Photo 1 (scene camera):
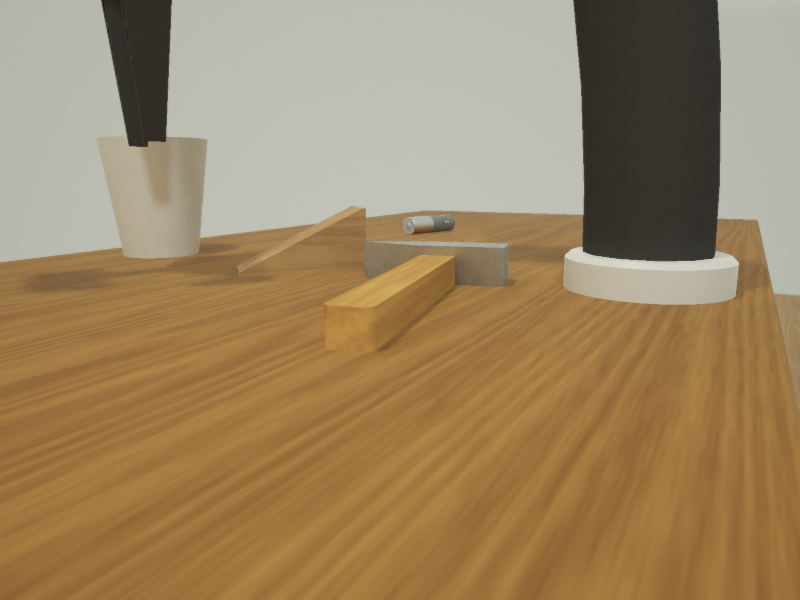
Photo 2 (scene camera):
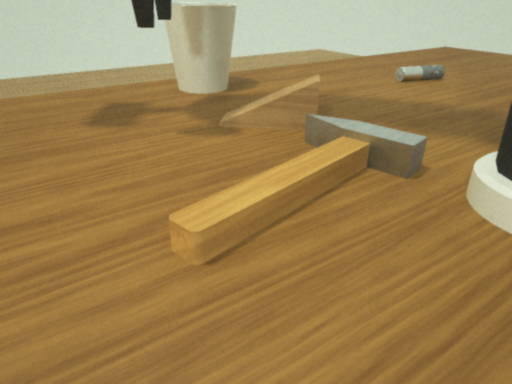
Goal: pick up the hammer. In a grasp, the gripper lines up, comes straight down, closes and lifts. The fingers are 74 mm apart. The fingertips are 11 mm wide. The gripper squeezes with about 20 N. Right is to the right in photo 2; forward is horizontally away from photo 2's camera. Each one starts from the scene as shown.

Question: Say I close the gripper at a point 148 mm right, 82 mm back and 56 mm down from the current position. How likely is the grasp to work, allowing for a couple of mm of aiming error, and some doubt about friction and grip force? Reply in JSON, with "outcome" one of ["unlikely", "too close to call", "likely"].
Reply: {"outcome": "unlikely"}

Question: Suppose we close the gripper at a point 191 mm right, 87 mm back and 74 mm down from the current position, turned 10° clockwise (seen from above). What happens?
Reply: It slips out as the fingers close.
